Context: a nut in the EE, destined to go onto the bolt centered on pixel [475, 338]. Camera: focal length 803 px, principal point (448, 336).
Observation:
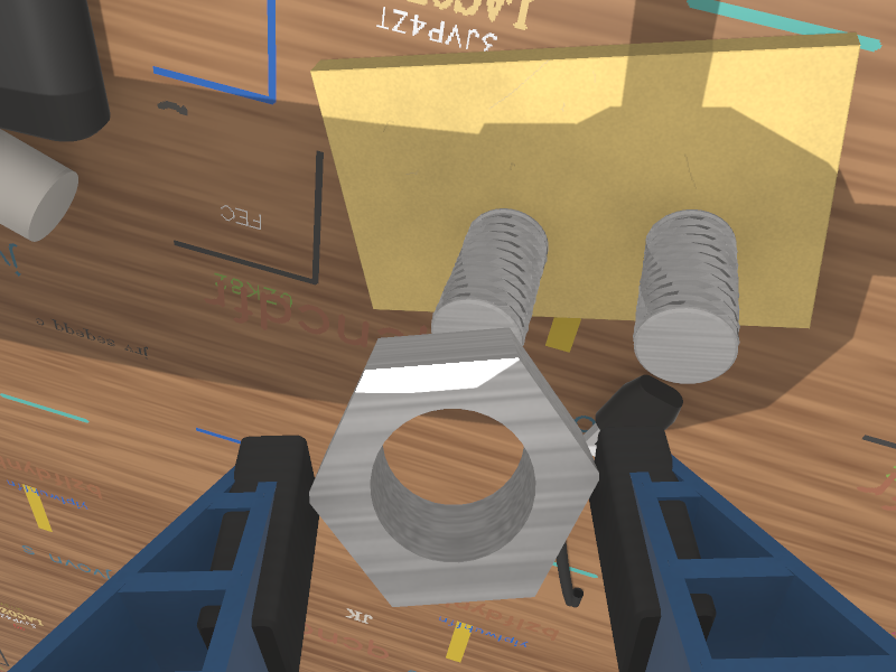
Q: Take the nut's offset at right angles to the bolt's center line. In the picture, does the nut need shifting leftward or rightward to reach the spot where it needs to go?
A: It needs shifting leftward.

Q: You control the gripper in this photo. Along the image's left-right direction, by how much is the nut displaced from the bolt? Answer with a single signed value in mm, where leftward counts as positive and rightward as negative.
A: -1.9 mm

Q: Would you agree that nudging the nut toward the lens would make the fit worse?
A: Yes

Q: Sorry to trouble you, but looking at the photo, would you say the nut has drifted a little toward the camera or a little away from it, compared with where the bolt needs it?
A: toward

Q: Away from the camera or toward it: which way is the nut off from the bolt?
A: toward

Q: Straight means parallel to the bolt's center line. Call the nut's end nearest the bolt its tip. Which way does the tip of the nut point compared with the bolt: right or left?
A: Left

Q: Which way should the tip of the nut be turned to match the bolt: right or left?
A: Right

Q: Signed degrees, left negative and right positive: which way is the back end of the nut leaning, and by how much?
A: +5.9°

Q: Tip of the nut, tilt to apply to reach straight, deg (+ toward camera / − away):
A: 31.1°

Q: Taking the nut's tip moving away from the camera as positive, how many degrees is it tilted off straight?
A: 31.1°

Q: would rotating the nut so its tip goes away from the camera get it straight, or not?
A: no
